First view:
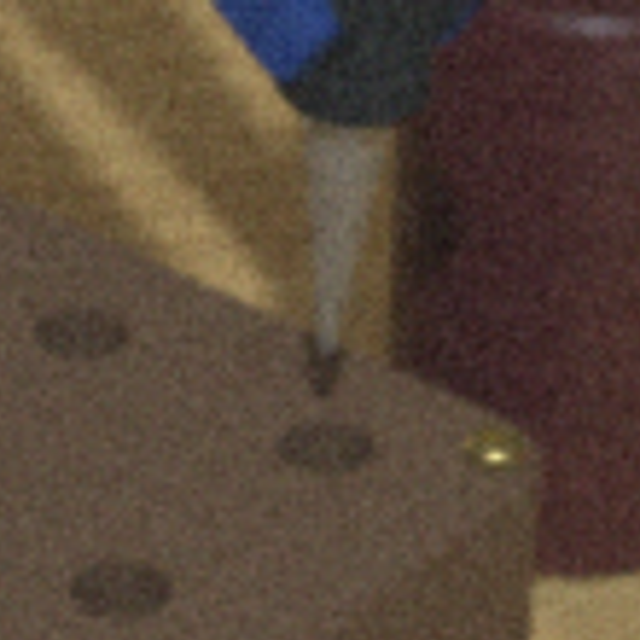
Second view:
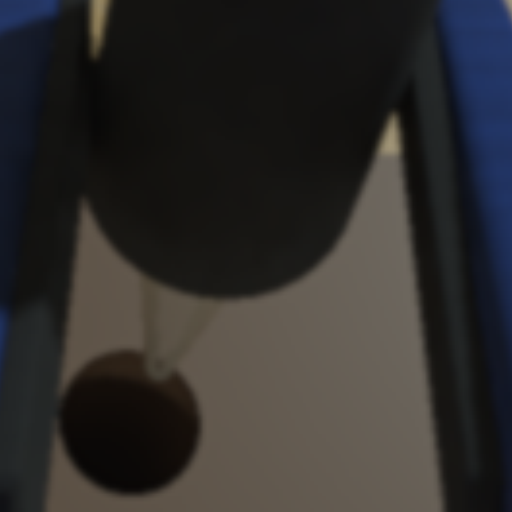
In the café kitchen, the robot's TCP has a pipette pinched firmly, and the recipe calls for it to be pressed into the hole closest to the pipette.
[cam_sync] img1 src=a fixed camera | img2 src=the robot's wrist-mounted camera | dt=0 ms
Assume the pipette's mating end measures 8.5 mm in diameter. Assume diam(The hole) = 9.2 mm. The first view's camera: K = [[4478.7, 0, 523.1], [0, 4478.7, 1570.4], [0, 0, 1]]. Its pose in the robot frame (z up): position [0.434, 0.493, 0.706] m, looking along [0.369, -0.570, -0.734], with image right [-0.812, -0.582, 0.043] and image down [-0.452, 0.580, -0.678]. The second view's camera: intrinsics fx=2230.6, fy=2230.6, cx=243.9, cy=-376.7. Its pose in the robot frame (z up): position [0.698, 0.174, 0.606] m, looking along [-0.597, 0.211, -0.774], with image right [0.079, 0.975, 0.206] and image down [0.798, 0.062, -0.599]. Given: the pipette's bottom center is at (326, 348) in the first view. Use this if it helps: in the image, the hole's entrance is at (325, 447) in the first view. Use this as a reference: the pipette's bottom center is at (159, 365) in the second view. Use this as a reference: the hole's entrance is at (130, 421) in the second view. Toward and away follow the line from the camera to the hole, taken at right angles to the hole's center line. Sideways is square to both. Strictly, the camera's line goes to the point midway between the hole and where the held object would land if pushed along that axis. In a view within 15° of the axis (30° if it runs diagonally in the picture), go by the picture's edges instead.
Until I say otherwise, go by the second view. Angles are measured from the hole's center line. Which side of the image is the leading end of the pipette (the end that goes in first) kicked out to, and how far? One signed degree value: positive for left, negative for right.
-4°

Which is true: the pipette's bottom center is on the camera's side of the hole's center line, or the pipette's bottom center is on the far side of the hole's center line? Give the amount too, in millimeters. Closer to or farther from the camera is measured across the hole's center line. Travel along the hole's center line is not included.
camera's side, 0.1 mm
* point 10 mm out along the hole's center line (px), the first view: (326, 354)
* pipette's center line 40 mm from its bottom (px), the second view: (258, 31)
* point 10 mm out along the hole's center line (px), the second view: (157, 367)
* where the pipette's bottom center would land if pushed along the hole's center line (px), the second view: (129, 423)
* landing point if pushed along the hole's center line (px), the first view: (324, 446)
